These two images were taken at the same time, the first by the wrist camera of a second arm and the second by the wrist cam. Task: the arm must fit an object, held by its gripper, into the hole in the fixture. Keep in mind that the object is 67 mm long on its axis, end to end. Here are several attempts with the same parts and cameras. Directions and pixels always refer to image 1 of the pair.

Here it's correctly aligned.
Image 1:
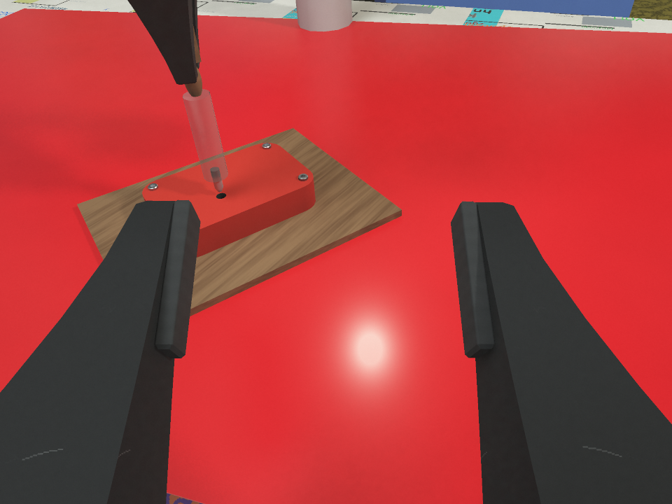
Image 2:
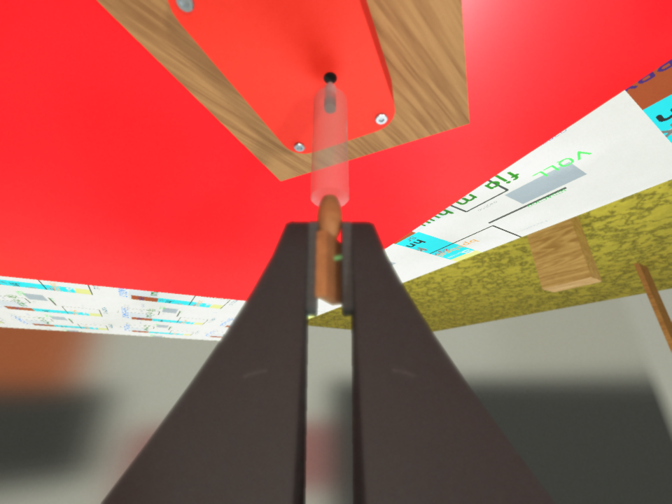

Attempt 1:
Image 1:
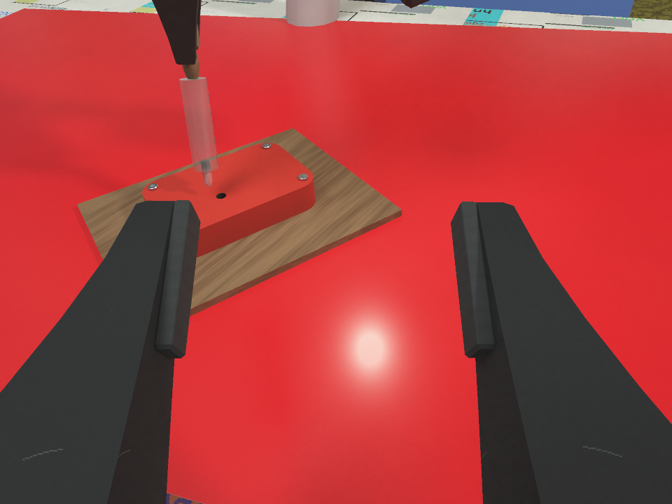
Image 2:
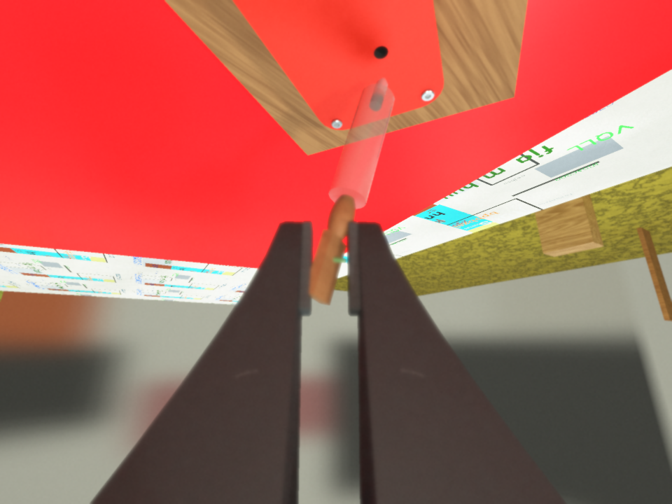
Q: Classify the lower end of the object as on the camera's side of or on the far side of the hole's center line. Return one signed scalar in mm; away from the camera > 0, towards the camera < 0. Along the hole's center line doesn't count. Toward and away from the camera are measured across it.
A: -0.3

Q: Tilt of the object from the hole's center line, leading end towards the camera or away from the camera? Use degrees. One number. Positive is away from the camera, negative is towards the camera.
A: -15

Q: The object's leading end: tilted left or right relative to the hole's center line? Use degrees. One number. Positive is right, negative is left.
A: -6
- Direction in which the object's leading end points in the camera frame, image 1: [0.03, 0.90, 0.43]

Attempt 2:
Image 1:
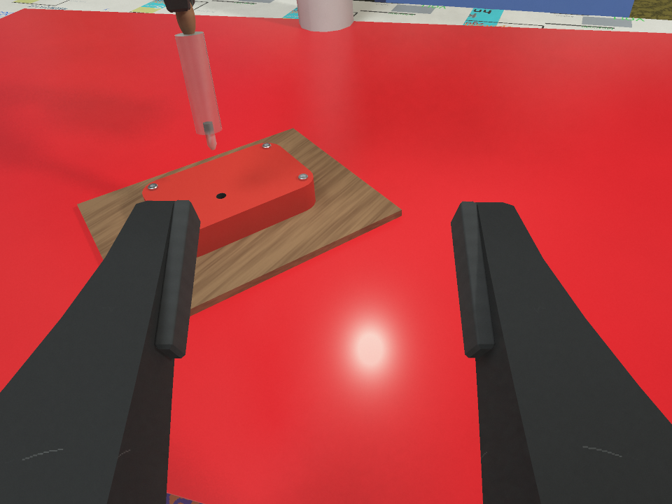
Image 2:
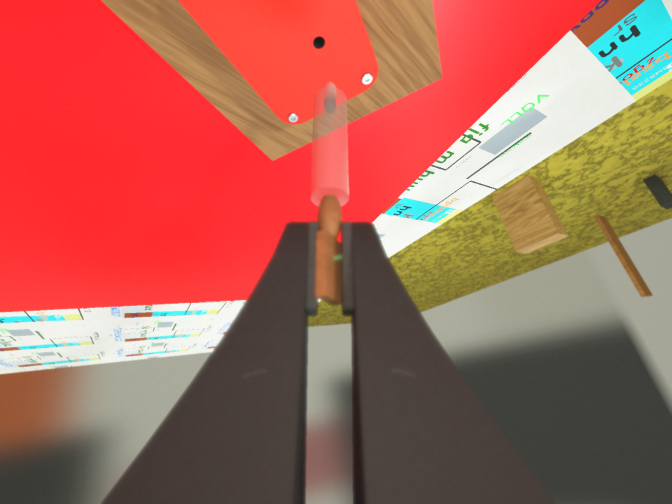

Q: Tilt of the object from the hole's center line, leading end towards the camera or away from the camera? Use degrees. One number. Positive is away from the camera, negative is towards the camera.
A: -10

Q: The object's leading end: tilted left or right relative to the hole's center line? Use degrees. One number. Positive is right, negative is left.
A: -2
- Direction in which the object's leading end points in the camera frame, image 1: [0.07, 0.85, 0.52]

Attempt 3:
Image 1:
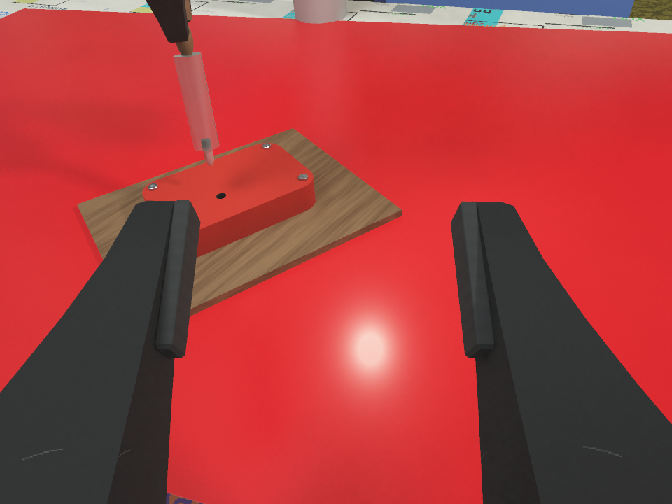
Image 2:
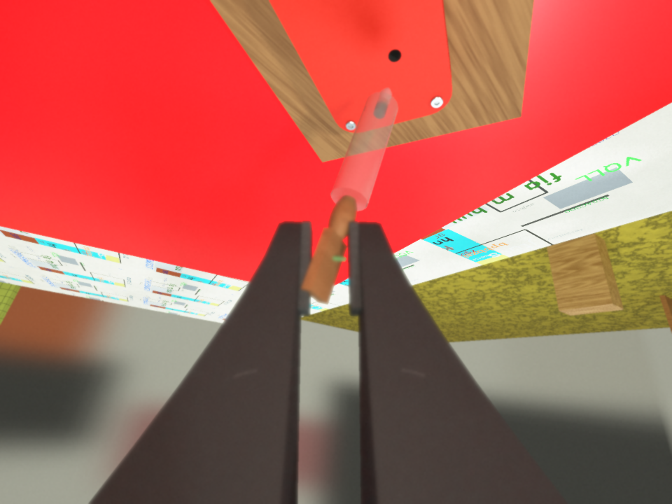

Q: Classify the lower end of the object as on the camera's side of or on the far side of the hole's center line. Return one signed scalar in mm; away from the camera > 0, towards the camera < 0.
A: 1.7

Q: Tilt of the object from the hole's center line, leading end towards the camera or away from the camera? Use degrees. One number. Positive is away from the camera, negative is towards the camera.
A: -11

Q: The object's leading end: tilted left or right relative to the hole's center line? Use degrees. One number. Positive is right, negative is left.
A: -2
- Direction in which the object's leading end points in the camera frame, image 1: [0.08, 0.86, 0.50]

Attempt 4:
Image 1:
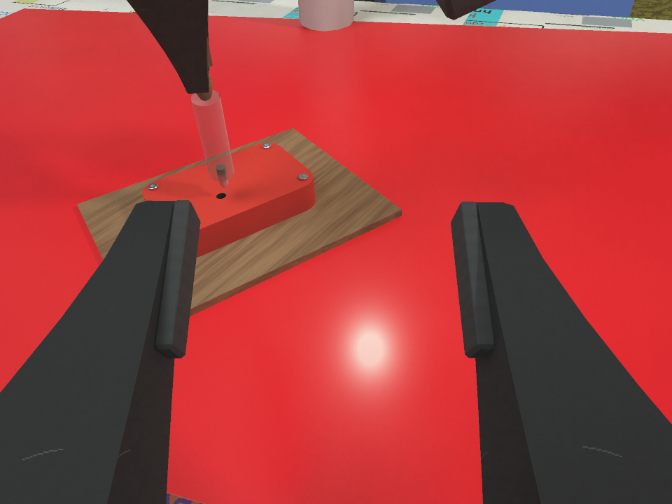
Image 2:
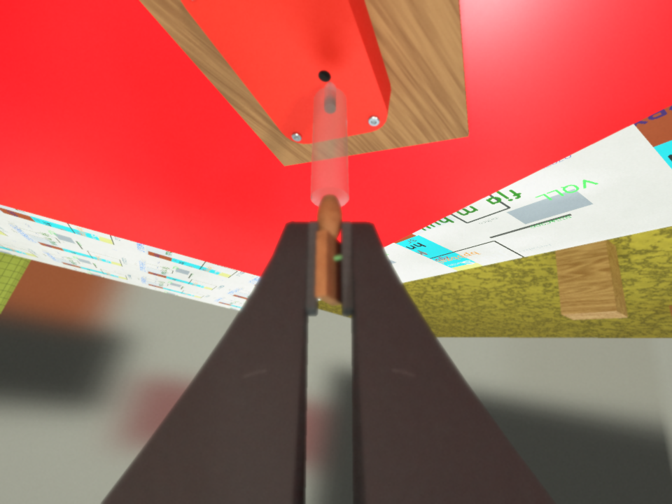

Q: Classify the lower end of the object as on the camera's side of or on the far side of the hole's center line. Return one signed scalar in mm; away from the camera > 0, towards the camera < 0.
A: -3.3

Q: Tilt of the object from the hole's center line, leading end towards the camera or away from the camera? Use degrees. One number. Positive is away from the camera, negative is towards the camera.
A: 10

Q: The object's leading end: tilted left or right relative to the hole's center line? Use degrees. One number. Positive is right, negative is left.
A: -1
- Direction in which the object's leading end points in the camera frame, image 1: [-0.02, 0.63, 0.78]
